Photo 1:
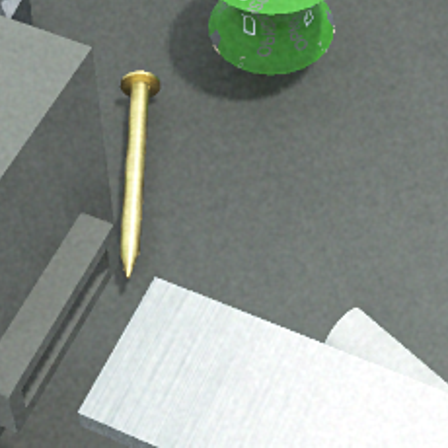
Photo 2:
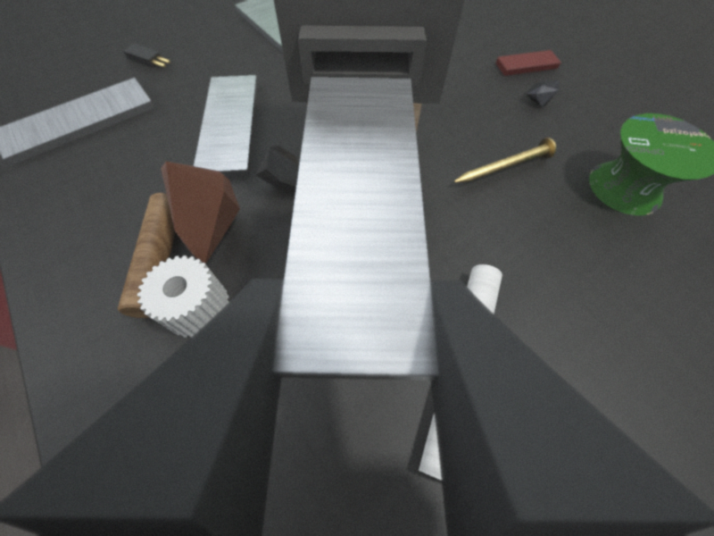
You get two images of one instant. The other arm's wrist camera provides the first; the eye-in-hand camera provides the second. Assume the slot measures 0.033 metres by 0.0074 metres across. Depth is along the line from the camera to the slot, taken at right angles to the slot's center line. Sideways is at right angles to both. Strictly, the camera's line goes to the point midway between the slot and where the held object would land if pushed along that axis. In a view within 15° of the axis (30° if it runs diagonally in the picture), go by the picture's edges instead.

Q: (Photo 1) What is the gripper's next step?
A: It's lined up and straight, so guide it straight in.
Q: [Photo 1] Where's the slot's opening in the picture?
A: [67, 325]
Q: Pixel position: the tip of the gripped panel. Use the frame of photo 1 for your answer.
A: [118, 348]
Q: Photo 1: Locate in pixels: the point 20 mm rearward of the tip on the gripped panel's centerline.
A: [210, 386]
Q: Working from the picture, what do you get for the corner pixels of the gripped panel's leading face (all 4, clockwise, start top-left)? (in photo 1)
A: [154, 276], [155, 290], [79, 425], [77, 412]
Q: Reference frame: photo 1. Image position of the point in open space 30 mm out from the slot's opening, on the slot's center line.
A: [205, 381]
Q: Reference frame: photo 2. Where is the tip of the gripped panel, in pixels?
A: [360, 85]
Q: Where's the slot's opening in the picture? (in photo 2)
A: [361, 63]
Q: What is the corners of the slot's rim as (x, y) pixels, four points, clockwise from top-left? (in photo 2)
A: [311, 51], [413, 52], [410, 74], [313, 73]
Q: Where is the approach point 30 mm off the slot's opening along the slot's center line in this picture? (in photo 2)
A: [361, 124]
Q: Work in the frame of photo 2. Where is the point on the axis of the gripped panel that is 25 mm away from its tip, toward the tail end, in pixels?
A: [359, 141]
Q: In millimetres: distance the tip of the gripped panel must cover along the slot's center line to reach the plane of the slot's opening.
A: 11.3 mm
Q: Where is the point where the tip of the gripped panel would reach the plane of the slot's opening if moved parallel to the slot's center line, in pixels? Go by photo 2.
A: [361, 64]
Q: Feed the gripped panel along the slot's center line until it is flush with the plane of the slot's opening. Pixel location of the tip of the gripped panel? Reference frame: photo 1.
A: [67, 327]
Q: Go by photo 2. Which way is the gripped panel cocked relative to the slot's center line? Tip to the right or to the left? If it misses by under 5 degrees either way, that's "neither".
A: neither
